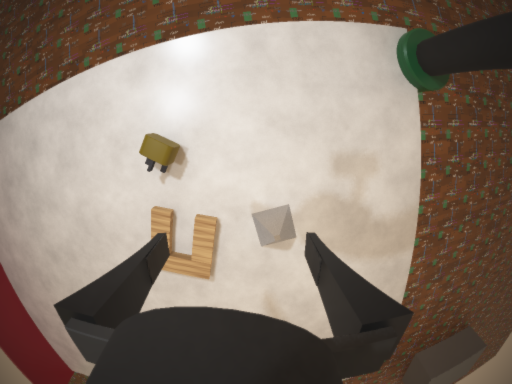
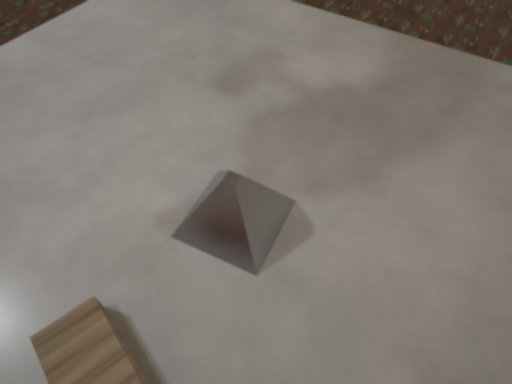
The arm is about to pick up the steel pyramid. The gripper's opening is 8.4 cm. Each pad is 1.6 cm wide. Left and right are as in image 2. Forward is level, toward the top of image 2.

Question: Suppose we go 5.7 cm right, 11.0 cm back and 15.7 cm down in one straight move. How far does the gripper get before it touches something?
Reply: About 17.9 cm
